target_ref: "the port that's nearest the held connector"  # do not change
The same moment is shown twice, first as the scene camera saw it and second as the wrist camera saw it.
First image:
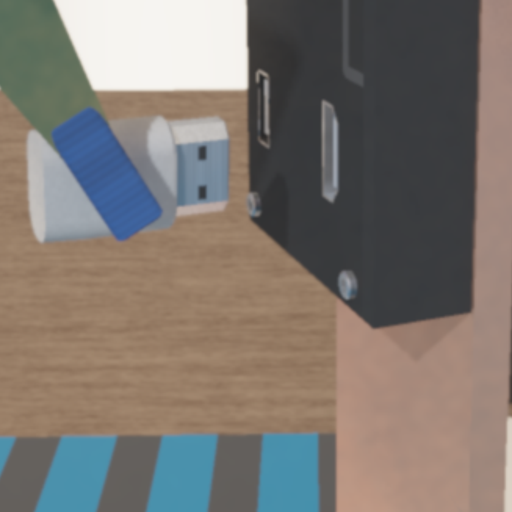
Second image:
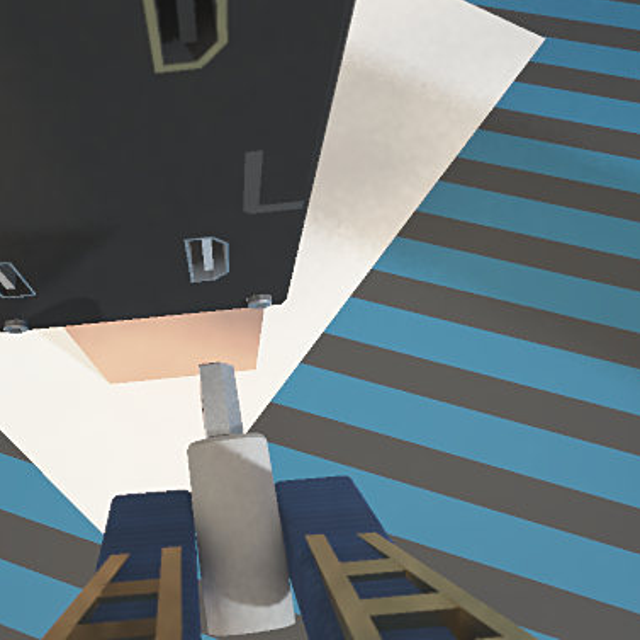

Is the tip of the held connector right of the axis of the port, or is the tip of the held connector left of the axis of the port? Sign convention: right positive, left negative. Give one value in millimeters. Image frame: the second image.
-0.7
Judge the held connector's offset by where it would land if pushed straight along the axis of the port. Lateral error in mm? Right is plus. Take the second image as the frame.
-0.7 mm
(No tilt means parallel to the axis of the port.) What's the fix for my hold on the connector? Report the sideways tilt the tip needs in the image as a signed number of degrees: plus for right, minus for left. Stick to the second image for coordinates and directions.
1.9°
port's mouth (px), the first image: [330, 153]
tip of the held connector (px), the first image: [224, 165]
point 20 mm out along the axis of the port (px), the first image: [206, 167]
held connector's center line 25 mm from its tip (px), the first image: [59, 183]
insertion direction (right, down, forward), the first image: [0.92, -0.11, 0.38]
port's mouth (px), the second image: [208, 260]
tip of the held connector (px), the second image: [215, 375]
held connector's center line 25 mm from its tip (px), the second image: [244, 588]
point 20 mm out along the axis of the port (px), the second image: [223, 397]
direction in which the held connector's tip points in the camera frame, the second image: [-0.12, -0.88, 0.46]
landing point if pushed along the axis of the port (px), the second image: [203, 261]
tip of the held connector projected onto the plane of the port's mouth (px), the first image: [328, 153]
